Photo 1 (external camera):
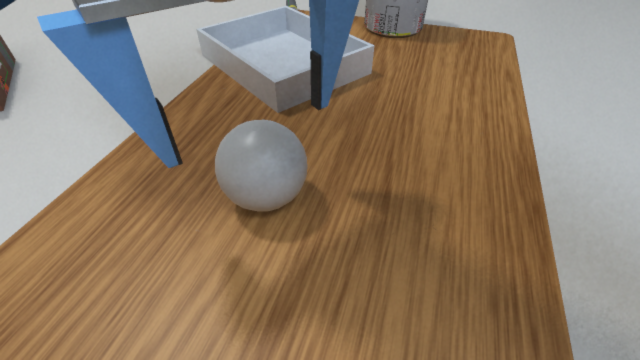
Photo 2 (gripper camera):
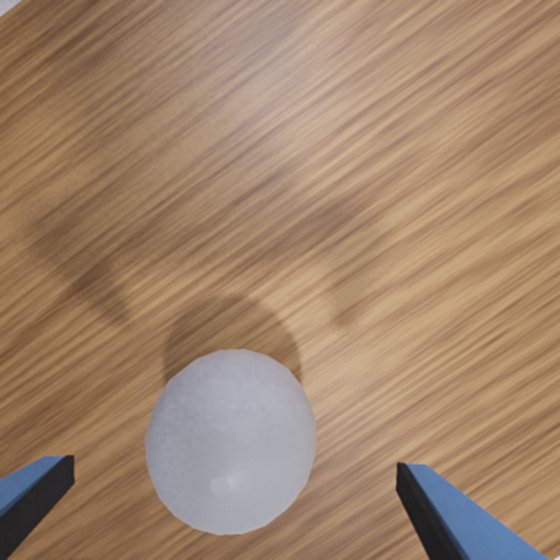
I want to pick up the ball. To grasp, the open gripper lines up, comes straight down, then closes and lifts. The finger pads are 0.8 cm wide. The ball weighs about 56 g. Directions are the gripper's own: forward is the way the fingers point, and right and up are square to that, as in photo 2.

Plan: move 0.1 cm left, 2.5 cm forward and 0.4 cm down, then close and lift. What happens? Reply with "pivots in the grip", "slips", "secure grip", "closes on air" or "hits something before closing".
secure grip

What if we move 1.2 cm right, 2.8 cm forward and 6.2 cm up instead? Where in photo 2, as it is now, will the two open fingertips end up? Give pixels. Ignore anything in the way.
[159, 230] and [412, 236]

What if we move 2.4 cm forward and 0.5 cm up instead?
[117, 409] and [372, 415]

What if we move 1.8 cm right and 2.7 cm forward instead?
[175, 421] and [423, 426]

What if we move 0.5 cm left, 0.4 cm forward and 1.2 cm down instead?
[65, 502] and [369, 509]

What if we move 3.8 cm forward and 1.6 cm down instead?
[135, 449] and [360, 454]

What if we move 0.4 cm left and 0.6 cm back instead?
[42, 483] and [384, 490]
